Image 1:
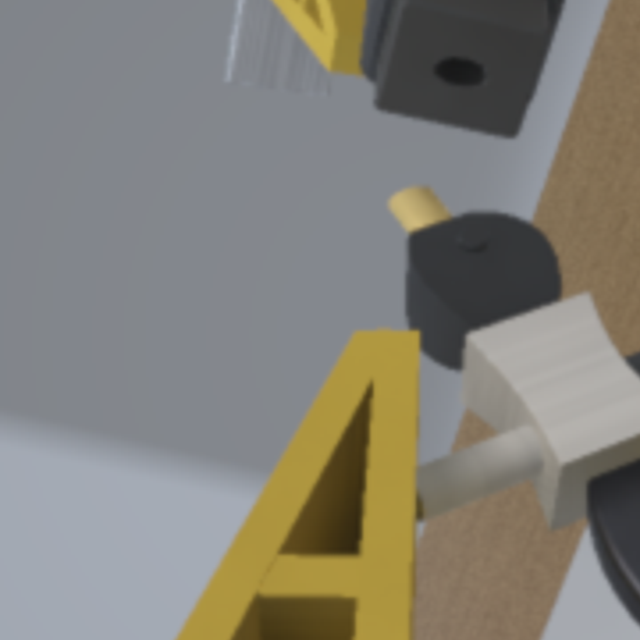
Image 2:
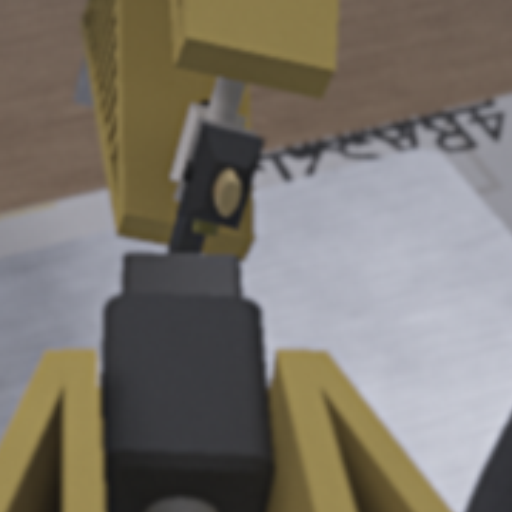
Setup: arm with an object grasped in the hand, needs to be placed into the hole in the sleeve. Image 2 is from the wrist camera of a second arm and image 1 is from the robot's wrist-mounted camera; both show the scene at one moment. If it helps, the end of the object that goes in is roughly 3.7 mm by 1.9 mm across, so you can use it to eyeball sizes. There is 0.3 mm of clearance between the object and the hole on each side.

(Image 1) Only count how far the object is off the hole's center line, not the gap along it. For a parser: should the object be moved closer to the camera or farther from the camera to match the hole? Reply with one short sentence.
It should be moved closer to the camera.
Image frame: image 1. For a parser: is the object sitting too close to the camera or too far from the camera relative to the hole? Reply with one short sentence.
It is too far from the camera.
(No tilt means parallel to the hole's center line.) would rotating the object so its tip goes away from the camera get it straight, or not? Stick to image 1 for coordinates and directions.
yes
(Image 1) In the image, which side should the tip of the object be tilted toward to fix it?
Right
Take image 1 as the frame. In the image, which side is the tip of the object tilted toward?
Left
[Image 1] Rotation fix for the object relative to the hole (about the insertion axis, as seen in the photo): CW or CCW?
CW
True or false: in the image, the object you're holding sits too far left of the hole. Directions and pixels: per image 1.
True
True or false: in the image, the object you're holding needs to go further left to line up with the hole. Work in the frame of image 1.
False
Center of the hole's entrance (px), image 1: [460, 73]
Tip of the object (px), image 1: [409, 197]
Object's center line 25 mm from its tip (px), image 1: [584, 426]
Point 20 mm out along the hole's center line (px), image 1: [460, 219]
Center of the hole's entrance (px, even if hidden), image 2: [177, 298]
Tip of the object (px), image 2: [229, 197]
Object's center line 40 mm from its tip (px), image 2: [202, 135]
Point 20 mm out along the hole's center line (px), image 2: [174, 159]
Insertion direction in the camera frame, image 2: [-0.06, 0.74, -0.67]
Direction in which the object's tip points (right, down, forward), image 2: [-0.05, 0.32, -0.95]
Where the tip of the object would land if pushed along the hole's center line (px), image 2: [234, 279]
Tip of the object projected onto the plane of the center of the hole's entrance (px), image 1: [413, 118]
